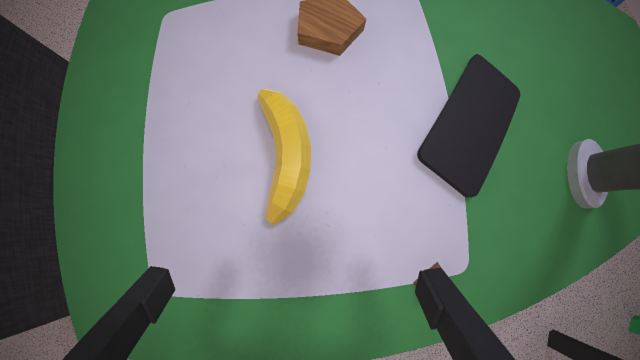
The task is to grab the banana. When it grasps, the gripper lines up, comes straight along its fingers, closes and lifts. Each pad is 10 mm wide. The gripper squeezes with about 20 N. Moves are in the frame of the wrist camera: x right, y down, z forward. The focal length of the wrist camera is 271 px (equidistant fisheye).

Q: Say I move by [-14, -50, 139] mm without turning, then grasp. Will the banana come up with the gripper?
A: Yes.

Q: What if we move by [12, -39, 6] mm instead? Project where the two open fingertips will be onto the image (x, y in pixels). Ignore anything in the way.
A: [202, 172] and [446, 169]

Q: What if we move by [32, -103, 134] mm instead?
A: [293, 100] and [396, 101]

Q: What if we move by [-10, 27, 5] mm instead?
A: [168, 329] and [381, 339]

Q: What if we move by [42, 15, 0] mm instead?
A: [286, 326] and [504, 301]

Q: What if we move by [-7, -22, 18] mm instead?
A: [175, 215] and [387, 214]

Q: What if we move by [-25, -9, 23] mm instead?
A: [150, 238] and [341, 244]

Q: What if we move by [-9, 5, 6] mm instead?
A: [162, 283] and [386, 290]

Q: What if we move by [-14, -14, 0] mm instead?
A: [138, 238] and [378, 243]
